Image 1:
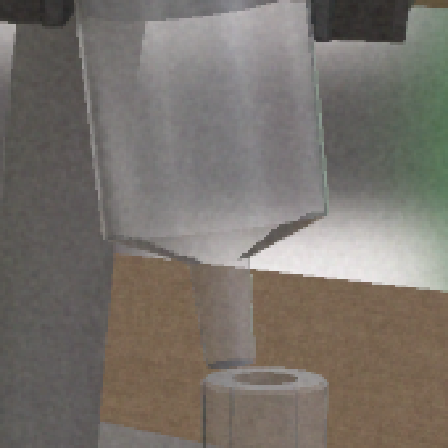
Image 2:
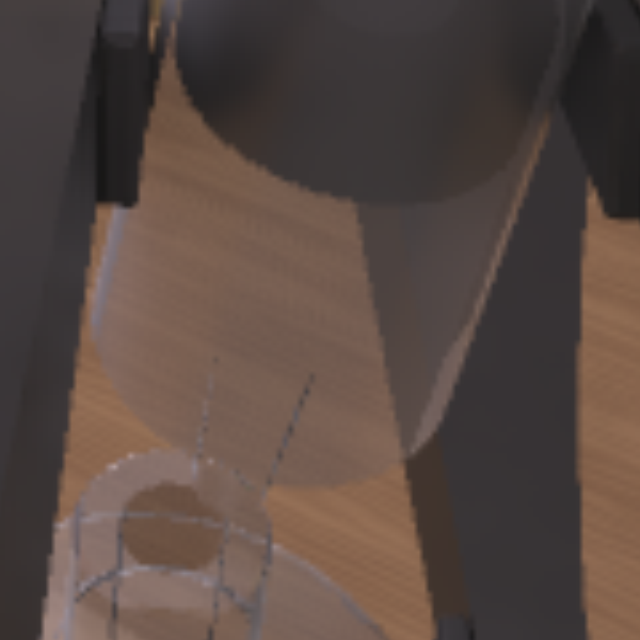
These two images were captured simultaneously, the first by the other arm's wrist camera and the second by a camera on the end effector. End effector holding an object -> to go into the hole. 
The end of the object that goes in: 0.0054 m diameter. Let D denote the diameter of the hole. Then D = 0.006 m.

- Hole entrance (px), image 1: [264, 378]
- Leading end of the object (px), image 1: [230, 363]
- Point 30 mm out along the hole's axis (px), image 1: [267, 34]
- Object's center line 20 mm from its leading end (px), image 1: [206, 135]
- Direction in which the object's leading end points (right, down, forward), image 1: [0.11, 0.98, 0.15]
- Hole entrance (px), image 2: [173, 527]
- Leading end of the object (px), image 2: [229, 483]
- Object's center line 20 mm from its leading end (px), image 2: [303, 231]
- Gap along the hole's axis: 2 mm
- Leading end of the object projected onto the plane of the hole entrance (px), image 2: [226, 502]
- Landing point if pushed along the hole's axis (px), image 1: [230, 382]
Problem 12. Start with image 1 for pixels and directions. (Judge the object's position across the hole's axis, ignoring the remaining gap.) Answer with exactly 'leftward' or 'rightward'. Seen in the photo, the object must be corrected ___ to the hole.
rightward
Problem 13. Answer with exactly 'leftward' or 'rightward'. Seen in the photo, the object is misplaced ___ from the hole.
leftward
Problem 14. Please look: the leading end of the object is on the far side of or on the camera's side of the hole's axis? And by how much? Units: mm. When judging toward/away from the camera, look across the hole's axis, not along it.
2 mm to the camera's side
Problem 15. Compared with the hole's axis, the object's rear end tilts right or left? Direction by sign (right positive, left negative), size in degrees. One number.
-6
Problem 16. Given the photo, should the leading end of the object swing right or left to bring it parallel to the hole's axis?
Left
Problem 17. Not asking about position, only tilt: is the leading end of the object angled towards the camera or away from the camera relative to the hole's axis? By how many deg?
1° towards
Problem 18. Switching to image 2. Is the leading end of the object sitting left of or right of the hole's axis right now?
Right
